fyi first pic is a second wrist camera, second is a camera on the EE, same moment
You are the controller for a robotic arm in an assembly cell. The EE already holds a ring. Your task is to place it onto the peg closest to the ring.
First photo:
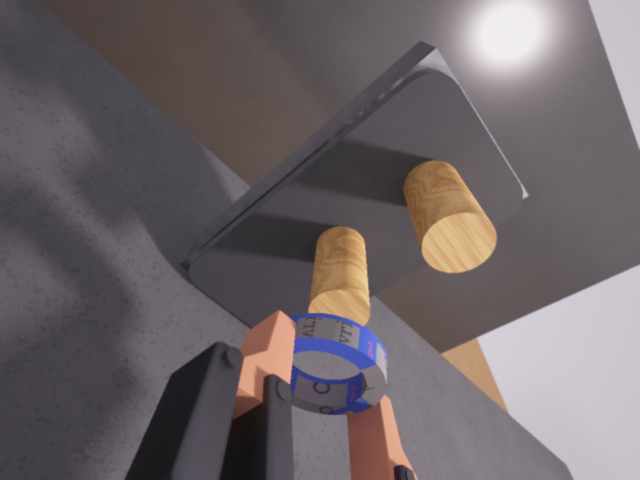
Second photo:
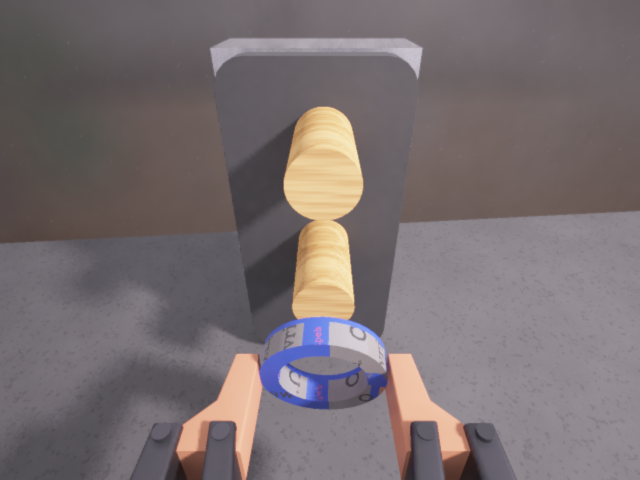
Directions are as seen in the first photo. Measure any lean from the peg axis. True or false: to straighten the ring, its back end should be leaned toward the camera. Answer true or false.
true
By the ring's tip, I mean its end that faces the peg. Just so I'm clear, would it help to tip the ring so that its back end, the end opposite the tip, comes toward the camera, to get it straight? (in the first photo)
Yes
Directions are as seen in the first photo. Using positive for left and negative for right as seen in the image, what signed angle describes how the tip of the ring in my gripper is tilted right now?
-6°
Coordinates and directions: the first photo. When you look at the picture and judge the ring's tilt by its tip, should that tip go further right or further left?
The tip should go further left.
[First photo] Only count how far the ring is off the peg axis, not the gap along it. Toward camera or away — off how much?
4.2 mm away from the camera.
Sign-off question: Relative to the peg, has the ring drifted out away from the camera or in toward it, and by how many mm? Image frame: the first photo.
Out away from the camera, 4.2 mm
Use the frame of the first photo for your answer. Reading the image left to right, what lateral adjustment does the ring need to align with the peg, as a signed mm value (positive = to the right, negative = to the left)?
+4.2 mm
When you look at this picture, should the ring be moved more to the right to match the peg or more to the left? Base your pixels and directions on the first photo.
right
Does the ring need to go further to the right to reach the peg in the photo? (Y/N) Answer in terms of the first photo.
Y
